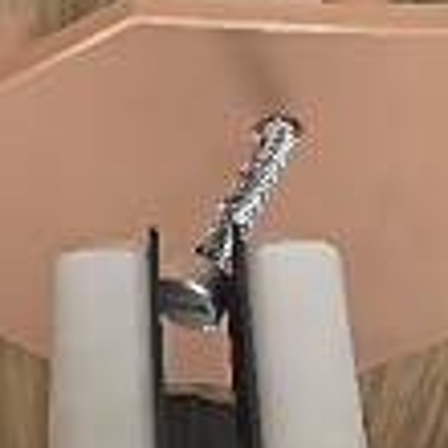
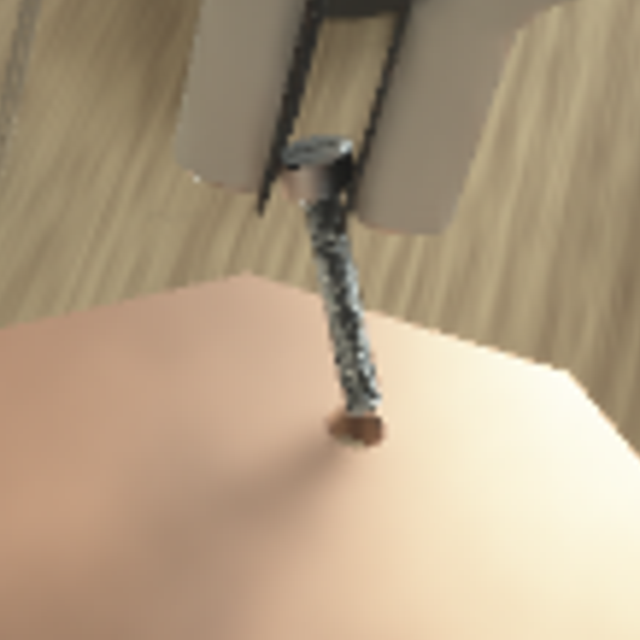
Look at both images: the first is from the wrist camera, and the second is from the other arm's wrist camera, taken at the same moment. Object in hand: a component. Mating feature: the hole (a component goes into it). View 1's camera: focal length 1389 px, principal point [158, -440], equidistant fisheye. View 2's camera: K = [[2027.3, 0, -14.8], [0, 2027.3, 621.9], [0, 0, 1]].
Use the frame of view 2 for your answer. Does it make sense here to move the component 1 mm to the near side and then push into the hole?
Not yet. Swing the component's back end 23° right and 12° to the near side, pivoting on its tip. Then make that move, and push it straight in.
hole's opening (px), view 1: [277, 131]
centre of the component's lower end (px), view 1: [280, 132]
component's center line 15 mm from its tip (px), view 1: [216, 249]
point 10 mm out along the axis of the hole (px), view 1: [284, 226]
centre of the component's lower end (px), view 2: [363, 406]
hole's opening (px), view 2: [355, 427]
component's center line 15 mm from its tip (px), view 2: [328, 230]
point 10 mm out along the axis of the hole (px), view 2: [382, 330]
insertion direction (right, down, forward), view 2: [-0.06, 0.65, 0.76]
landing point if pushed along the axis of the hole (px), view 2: [360, 416]
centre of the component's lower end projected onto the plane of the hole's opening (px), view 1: [280, 122]
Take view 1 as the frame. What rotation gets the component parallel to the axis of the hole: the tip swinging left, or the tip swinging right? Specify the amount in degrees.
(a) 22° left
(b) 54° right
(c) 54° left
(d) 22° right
a
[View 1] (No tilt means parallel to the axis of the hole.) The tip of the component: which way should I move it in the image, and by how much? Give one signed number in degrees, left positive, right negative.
22°
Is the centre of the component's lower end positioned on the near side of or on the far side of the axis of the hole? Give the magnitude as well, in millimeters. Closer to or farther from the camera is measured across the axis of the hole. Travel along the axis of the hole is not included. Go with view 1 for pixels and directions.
1 mm to the near side
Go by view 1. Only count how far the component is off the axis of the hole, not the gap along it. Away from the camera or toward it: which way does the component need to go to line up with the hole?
away
